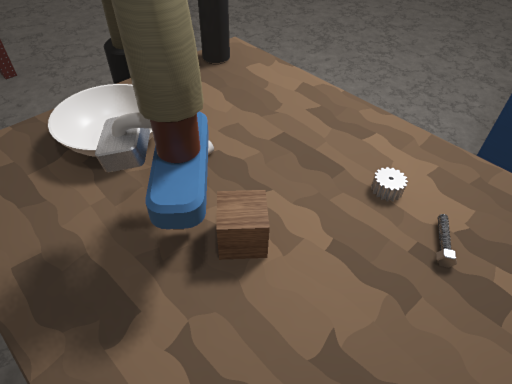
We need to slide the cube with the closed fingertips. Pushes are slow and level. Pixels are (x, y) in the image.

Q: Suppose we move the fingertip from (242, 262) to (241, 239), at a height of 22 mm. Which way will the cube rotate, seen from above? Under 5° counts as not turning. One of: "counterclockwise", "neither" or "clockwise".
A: neither
